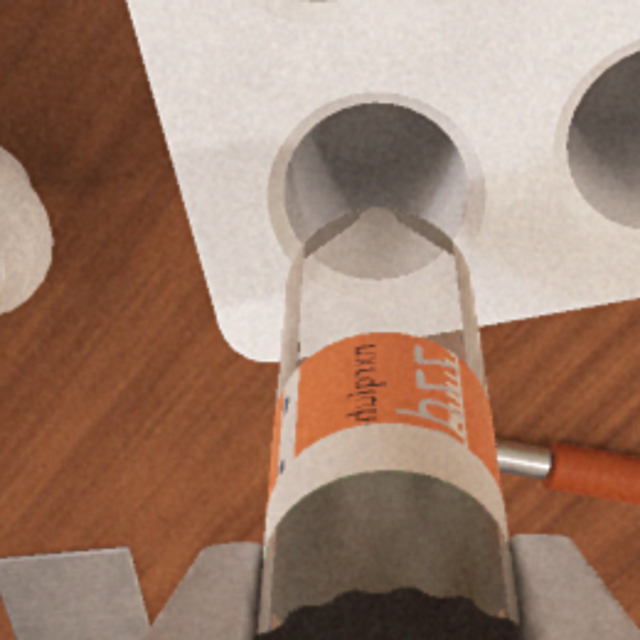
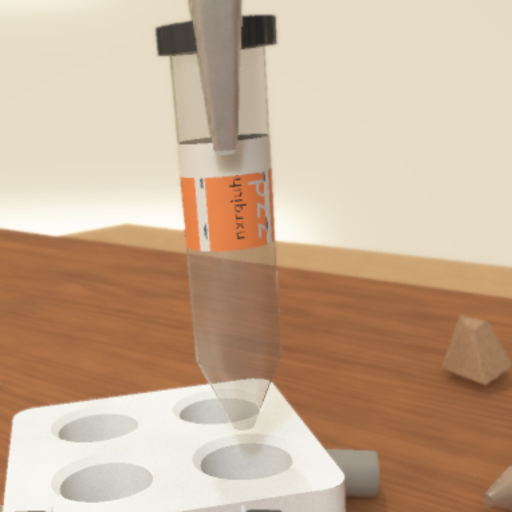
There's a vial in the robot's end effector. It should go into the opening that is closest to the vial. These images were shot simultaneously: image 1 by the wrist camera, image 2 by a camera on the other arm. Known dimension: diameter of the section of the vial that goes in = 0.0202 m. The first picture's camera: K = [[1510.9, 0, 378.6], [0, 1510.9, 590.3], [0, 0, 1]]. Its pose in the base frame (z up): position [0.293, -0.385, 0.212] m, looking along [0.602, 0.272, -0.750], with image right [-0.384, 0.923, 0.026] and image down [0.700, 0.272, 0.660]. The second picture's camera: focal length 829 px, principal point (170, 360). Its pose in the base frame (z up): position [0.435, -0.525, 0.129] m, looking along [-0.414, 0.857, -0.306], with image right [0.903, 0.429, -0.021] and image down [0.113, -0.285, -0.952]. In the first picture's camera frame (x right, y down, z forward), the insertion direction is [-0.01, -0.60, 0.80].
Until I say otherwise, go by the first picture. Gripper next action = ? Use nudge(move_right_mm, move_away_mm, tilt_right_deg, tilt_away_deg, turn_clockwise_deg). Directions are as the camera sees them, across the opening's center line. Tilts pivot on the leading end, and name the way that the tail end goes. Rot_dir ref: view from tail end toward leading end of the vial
nudge(0.0, 0.0, 0, 0, 0)
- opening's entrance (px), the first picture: (376, 200)
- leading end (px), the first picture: (377, 227)
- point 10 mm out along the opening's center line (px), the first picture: (377, 235)
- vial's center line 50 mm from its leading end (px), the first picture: (383, 456)
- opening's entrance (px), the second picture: (245, 455)
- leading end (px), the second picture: (243, 426)
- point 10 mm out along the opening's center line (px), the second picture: (243, 418)
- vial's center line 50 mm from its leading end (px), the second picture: (229, 221)
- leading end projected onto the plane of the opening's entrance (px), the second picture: (245, 455)
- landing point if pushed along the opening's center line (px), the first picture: (376, 200)
